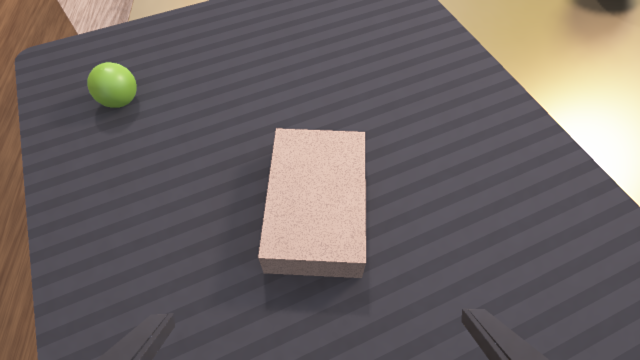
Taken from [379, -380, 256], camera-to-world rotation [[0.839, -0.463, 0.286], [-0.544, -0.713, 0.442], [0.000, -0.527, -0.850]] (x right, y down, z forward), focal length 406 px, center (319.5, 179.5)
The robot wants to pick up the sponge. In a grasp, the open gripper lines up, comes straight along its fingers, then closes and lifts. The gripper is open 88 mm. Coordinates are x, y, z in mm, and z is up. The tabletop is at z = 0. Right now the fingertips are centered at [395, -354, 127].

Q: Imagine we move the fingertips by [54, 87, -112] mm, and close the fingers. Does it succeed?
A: Yes.

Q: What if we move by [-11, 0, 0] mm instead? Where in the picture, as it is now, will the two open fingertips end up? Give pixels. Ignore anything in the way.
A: [139, 340] and [433, 336]

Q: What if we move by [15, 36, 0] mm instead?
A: [174, 208] and [420, 205]
